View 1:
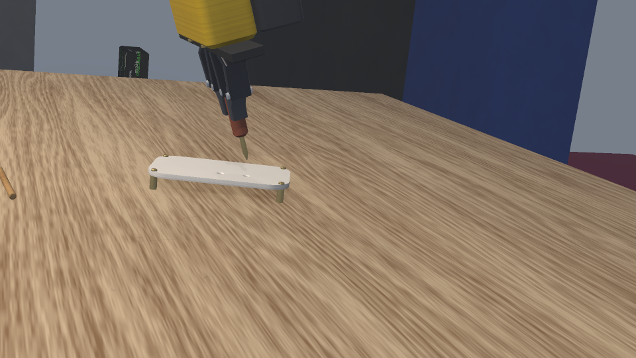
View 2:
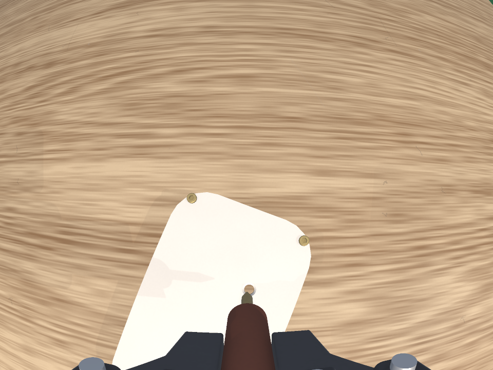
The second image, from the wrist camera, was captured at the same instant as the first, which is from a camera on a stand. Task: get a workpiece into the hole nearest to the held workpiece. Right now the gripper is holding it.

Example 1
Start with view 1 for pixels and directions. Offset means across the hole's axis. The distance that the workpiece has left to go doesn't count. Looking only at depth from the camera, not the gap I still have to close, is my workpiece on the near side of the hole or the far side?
It's on the far side.
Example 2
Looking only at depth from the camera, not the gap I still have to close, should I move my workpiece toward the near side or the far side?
Toward the near side.
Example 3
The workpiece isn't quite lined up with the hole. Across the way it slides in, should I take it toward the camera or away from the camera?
toward
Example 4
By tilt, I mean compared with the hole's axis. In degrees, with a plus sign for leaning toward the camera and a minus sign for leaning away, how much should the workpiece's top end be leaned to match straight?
-7°
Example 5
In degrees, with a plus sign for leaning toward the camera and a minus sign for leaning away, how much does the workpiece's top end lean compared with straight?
+7°
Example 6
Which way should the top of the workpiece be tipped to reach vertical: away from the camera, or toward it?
away
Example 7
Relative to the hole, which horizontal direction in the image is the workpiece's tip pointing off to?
Right
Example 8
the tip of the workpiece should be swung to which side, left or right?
left
